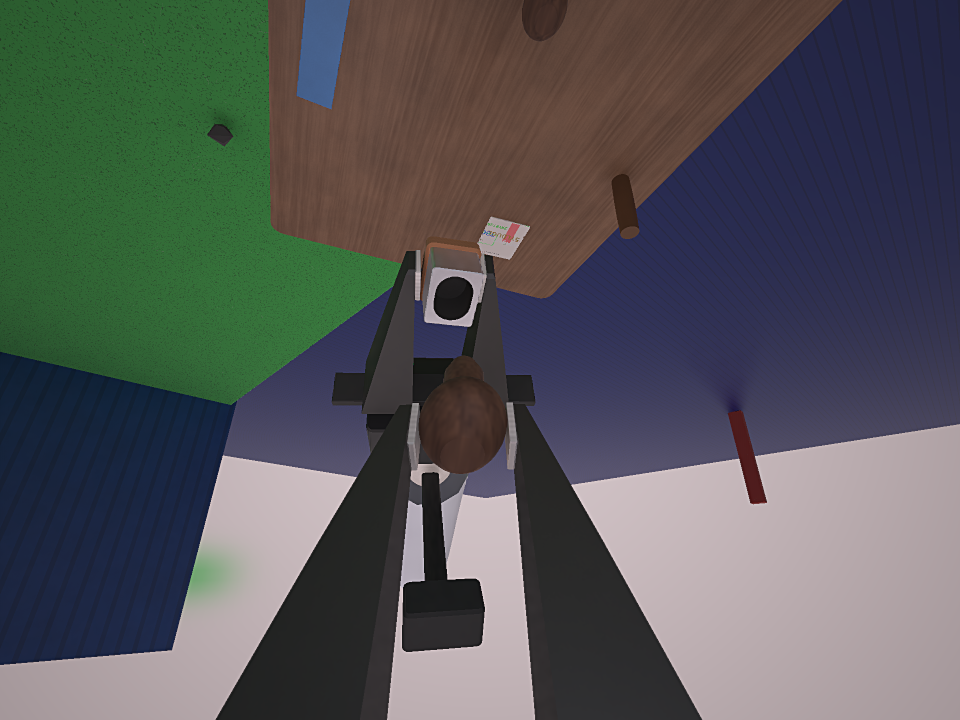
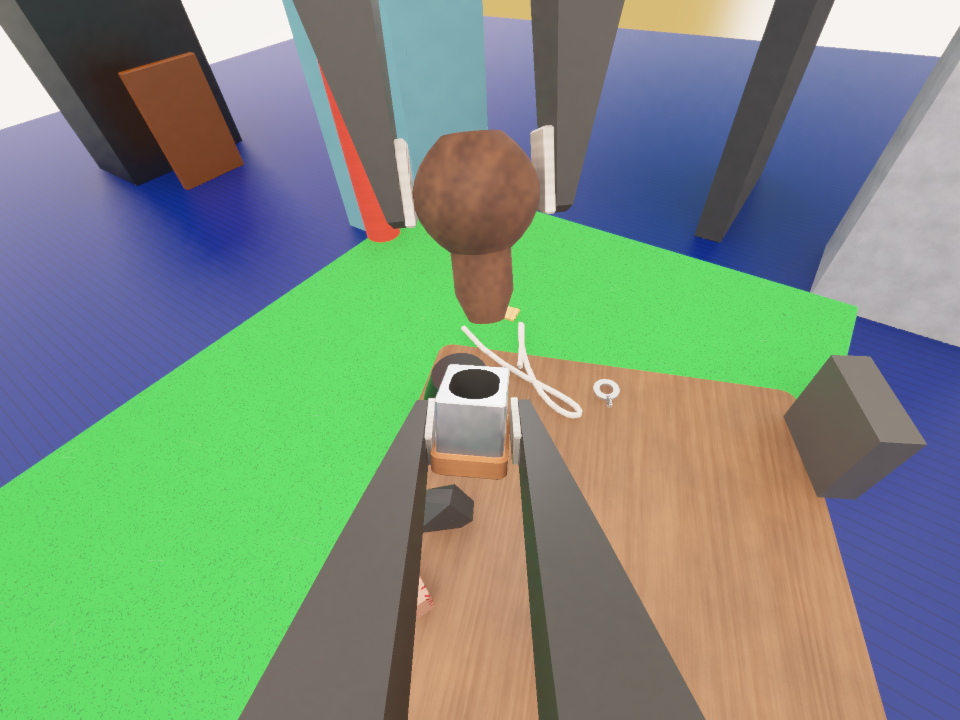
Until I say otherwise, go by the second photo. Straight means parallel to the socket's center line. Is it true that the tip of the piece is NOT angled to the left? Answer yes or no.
yes
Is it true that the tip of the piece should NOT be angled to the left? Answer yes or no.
no
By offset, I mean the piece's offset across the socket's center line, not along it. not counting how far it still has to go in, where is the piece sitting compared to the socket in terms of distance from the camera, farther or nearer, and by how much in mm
nearer, 15 mm
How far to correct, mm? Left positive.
3 mm
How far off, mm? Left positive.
-3 mm
